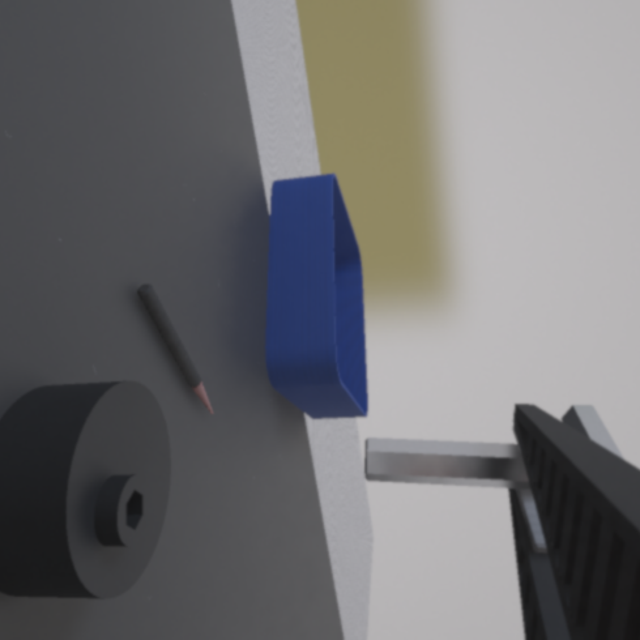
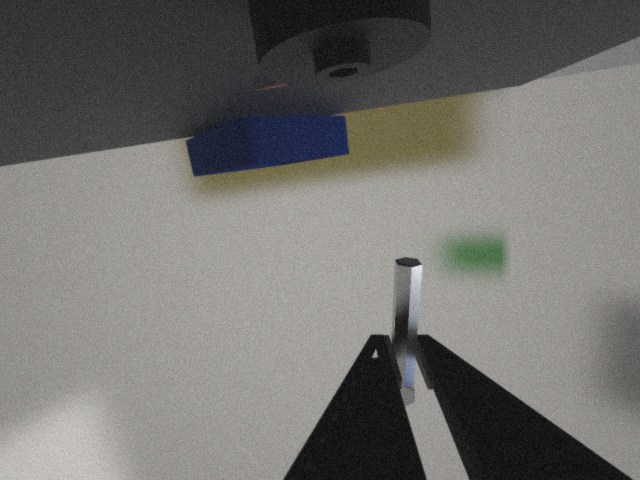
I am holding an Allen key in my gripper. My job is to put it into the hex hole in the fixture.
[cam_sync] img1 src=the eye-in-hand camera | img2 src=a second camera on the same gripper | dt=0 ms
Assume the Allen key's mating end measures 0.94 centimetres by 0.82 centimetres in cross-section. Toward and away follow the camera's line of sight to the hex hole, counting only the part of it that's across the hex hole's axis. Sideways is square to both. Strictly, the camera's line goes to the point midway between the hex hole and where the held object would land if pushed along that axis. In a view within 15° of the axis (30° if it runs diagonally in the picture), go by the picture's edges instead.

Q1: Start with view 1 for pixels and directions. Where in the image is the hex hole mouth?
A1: (134, 509)
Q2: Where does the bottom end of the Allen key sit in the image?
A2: (365, 458)
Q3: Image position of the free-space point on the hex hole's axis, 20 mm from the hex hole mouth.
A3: (208, 508)
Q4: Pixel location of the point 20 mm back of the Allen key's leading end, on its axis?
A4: (454, 463)
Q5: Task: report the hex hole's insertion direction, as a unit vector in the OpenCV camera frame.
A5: [-0.98, 0.09, 0.19]
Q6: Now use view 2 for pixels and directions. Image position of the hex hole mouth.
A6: (343, 72)
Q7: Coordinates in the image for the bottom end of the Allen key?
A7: (408, 260)
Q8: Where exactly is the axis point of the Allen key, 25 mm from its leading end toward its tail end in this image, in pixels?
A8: (404, 325)
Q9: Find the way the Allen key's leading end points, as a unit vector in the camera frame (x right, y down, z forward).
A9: [-0.03, -0.96, -0.28]
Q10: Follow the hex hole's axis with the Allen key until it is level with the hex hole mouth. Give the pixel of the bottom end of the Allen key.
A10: (393, 63)
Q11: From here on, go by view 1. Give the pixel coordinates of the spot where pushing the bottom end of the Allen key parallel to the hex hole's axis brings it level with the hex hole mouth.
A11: (117, 465)
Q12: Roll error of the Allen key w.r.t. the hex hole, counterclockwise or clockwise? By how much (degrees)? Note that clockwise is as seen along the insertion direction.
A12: 2 deg clockwise
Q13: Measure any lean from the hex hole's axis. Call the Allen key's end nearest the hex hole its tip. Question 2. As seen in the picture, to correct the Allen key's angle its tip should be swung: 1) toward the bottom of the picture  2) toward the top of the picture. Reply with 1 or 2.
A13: 1
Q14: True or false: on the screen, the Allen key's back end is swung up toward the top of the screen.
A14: False
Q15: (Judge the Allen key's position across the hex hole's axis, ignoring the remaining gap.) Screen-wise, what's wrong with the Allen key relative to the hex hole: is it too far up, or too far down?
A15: It's too far up on the screen.
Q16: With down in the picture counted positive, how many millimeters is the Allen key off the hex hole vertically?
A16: -10.4 mm
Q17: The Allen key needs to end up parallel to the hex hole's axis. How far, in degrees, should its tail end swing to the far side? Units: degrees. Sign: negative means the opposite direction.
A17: -6
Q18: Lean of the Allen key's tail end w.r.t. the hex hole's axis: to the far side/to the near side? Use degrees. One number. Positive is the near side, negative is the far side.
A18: -6
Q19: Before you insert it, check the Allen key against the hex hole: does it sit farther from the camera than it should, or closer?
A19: Closer
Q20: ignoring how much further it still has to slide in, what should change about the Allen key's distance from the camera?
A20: make it farther
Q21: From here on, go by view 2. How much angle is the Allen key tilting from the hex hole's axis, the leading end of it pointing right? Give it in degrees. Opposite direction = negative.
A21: 7
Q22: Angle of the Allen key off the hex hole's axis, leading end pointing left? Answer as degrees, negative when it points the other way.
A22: -7
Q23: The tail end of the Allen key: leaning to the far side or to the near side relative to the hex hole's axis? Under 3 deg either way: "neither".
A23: neither
